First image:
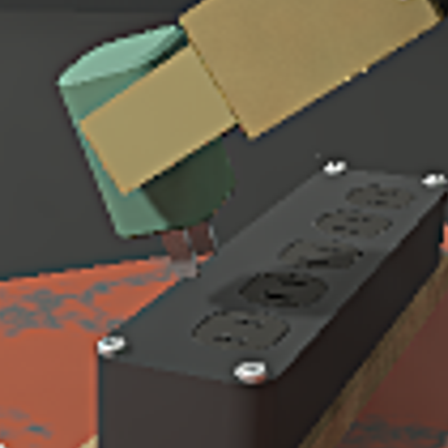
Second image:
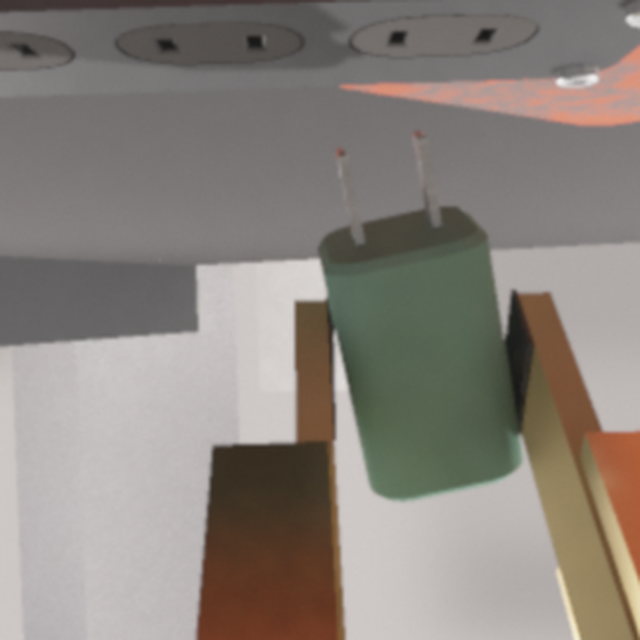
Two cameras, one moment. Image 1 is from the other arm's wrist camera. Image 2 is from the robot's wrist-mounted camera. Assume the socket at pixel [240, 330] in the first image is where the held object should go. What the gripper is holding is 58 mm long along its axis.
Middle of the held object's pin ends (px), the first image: x=199, y=265
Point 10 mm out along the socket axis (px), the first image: x=242, y=292
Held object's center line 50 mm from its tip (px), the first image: x=130, y=81
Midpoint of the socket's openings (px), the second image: x=442, y=37
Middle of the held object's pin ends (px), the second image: x=379, y=141
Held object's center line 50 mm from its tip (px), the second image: x=432, y=421
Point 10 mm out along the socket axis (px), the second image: x=444, y=107
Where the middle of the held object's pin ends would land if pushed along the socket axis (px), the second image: x=377, y=65
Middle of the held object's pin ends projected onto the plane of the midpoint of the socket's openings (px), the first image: x=197, y=310

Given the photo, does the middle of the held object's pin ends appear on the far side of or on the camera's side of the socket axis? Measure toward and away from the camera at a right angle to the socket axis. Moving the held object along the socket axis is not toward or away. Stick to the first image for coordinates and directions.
Far side

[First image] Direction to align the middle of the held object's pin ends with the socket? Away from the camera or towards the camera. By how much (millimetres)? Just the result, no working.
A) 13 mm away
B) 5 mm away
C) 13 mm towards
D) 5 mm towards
C

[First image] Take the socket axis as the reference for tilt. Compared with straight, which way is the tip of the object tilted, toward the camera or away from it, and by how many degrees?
Away from the camera, 4°

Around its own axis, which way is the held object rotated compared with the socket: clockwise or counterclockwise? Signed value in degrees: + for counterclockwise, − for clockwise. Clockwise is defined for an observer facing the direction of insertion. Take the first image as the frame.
0

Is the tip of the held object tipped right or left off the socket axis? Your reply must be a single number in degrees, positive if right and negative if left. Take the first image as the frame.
21

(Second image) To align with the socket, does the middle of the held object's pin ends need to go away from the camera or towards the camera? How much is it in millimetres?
Towards, 14 mm

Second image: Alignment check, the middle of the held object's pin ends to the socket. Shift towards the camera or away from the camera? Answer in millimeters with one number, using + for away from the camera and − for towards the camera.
-14
